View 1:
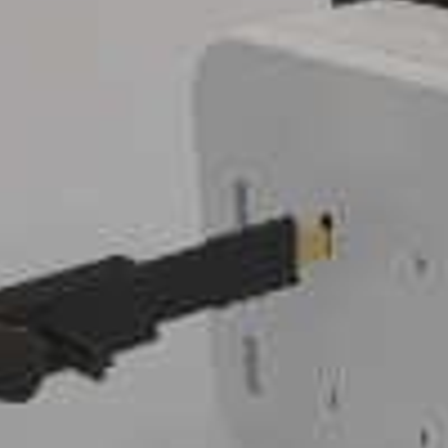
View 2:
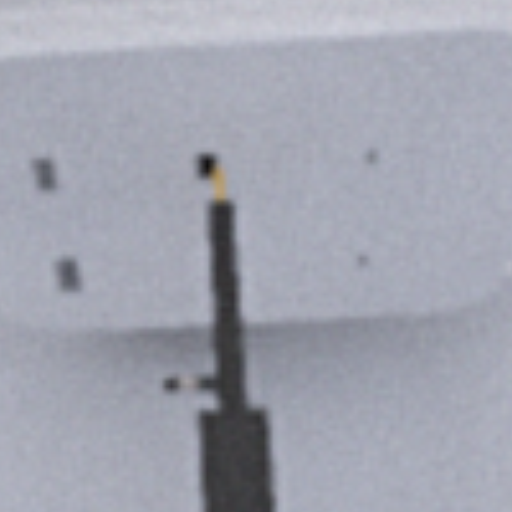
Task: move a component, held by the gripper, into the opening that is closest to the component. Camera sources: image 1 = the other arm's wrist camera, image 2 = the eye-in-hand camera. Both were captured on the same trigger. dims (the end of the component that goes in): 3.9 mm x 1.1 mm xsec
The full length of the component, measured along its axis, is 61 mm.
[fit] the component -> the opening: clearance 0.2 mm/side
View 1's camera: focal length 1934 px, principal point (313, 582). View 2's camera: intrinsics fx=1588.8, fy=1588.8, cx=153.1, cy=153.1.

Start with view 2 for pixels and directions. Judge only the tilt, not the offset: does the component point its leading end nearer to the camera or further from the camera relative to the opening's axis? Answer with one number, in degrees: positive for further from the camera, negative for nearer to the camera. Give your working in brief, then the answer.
If it were straight, the component would be seen about 58° from end-on
It's seen about 58° from end-on
Its back end leans 58 - 58 = 0°
Final answer: 0
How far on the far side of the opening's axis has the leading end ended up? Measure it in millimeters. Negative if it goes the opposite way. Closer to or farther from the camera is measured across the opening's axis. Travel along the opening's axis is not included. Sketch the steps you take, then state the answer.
View 2: leading end at (218, 172), opening at (207, 166)
View 1: leading end at (328, 238), opening at (326, 233)
Let g be the gap along the axis, d the offset away from view 2's camera, and s the offset to the right in view 2
s ≈ 1.1 mm
In view 2 it looks 0.6 mm out along the axis: 0.85 g + 0.53 d = 0.6
In view 1 it looks 0.6 mm across the axis (down is positive): 0.92 d + 0.39 s = 0.6
Solving: g = 0.6 mm, d = 0.2 mm
Final answer: 0.2
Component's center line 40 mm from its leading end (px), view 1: (38, 327)
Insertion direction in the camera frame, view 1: [0.77, -0.33, 0.55]
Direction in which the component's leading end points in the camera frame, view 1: [0.77, -0.33, 0.55]
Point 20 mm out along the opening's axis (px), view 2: (217, 349)
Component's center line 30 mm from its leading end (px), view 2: (234, 458)
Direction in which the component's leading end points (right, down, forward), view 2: [-0.03, -0.84, 0.54]
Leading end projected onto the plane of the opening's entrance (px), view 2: (218, 167)
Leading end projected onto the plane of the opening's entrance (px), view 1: (332, 237)
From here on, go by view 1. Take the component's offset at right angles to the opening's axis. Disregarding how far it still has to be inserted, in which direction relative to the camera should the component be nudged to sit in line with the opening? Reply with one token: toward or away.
away
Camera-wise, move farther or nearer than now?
Farther
